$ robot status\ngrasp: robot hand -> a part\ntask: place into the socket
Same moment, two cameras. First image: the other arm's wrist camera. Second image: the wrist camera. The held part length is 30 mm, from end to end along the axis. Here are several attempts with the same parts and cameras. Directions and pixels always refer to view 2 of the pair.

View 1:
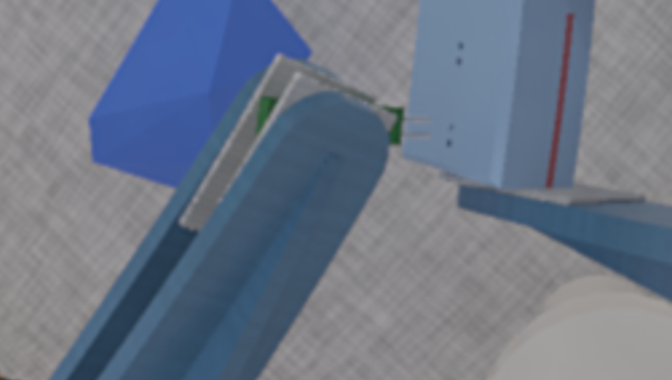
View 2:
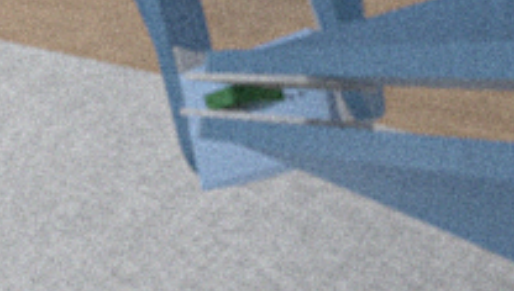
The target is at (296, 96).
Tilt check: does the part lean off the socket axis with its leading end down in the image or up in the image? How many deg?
Up, 2.4°
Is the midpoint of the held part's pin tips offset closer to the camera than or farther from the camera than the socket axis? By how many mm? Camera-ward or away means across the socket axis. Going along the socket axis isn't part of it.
Farther, 1 mm

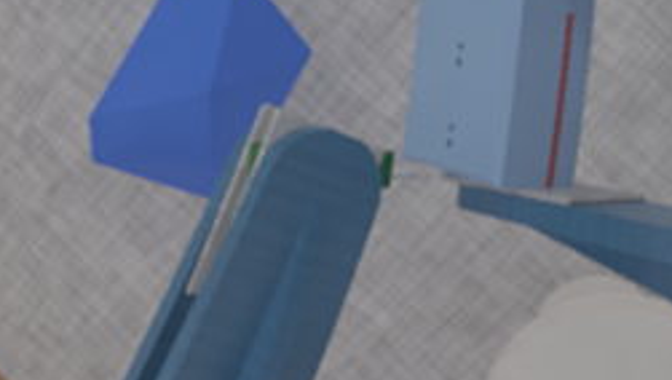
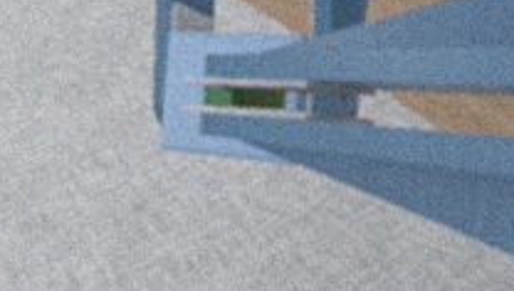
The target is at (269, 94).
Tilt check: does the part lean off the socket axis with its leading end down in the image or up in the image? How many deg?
Up, 1.7°
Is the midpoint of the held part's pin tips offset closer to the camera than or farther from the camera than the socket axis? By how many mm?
Closer, 6 mm

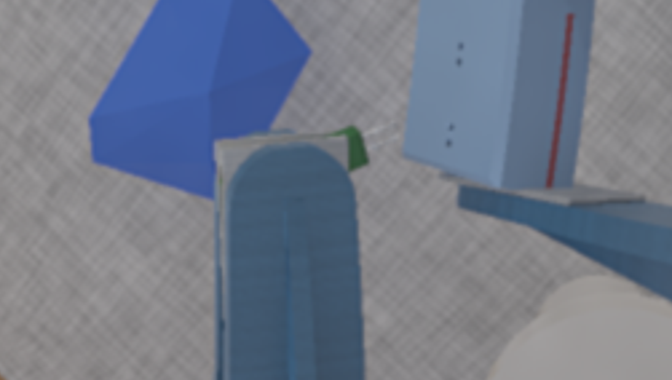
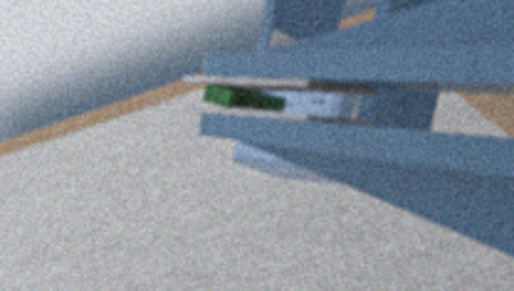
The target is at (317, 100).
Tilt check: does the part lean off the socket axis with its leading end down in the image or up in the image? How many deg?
Up, 5.4°
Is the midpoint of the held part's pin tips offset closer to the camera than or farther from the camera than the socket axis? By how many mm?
Closer, 1 mm

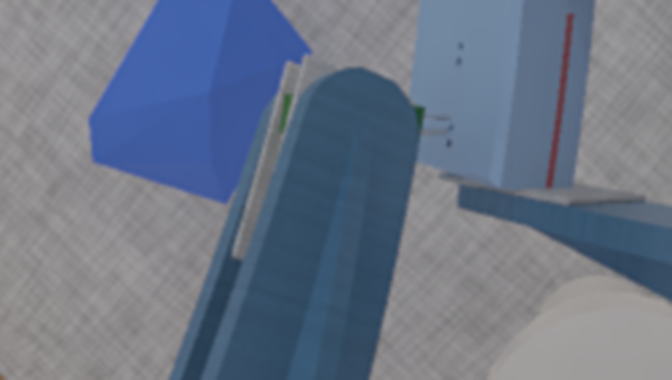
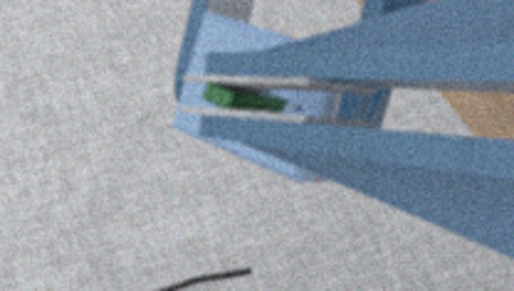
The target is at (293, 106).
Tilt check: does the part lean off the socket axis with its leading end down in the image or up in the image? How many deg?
Up, 0.4°
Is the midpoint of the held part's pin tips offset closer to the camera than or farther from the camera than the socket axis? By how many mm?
Farther, 2 mm

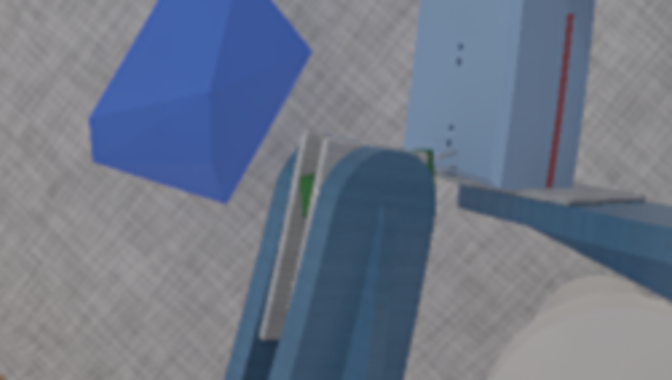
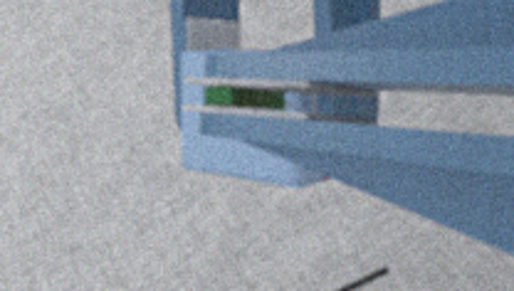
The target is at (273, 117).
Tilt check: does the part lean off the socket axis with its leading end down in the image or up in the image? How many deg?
Down, 6.5°
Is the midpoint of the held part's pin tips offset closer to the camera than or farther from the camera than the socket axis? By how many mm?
Closer, 4 mm
